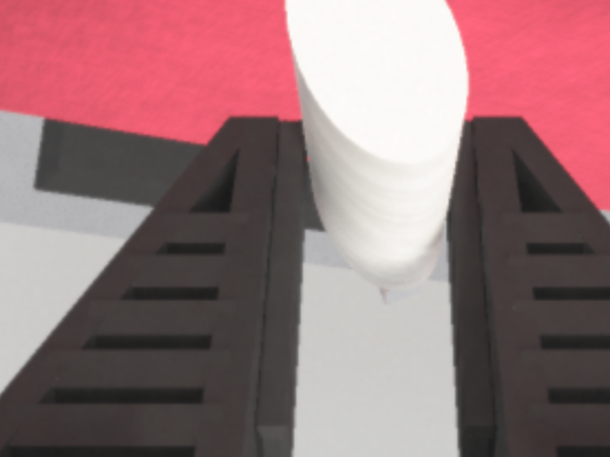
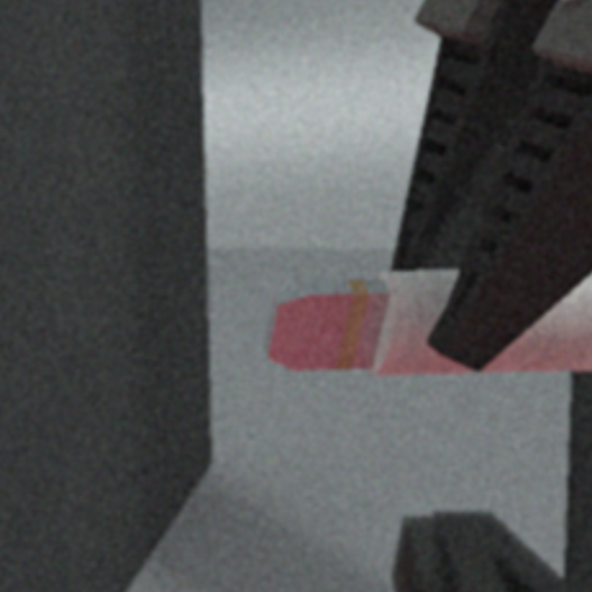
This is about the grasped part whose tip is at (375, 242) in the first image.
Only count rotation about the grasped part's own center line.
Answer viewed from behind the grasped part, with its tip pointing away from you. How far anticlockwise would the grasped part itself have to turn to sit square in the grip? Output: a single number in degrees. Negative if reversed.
-22

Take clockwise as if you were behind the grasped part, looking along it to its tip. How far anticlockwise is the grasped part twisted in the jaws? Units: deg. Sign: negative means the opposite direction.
22

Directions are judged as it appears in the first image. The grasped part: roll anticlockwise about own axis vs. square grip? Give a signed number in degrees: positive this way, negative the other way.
22
